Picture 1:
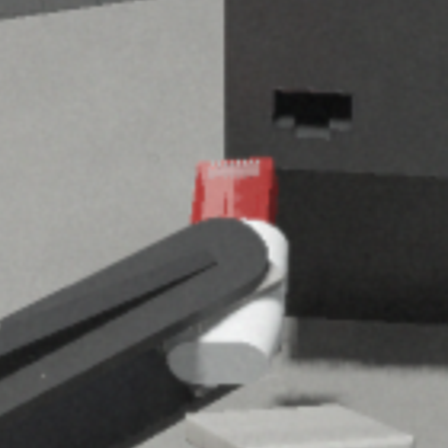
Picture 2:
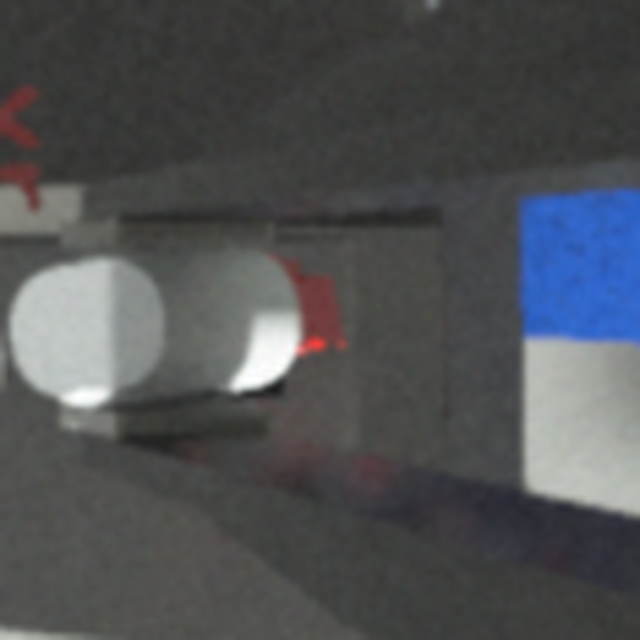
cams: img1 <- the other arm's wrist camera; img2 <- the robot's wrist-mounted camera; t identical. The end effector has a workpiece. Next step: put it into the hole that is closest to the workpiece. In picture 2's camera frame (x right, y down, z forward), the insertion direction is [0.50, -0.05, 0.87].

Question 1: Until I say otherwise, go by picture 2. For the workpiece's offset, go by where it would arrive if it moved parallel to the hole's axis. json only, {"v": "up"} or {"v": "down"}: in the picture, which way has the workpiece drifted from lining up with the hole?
{"v": "up"}
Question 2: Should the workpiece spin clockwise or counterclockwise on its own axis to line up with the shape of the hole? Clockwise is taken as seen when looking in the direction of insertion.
Clockwise
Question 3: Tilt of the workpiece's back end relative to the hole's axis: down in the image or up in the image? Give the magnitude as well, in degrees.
Up, 3°
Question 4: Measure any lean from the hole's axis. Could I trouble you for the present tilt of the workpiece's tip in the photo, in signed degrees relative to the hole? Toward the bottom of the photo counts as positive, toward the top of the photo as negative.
+3°
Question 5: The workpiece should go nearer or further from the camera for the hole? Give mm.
Further, 12 mm.
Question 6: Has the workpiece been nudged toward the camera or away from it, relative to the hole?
Toward it
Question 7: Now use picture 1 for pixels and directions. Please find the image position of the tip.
[238, 173]
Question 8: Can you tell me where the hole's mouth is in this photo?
[312, 109]
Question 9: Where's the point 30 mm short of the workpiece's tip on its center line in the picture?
[222, 325]
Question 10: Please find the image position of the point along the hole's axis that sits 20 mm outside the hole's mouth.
[306, 198]
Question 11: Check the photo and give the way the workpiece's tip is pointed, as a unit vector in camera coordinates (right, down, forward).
[0.06, -0.70, 0.72]
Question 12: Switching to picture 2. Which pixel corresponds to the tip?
[285, 317]
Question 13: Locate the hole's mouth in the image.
[232, 363]
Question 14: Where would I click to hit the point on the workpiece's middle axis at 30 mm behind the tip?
[130, 325]
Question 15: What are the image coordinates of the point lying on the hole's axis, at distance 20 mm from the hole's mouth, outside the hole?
[137, 384]
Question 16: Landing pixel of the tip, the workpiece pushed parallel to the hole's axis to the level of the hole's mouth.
[323, 311]
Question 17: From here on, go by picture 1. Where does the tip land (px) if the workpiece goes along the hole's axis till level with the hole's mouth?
[242, 133]
